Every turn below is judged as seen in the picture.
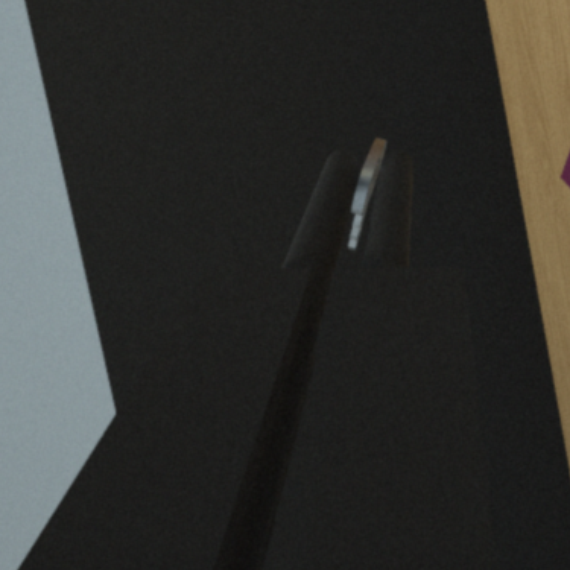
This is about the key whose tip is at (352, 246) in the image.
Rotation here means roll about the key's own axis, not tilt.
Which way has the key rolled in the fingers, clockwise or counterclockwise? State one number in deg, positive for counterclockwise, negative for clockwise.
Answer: -13

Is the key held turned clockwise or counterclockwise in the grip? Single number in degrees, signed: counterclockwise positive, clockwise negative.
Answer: -13
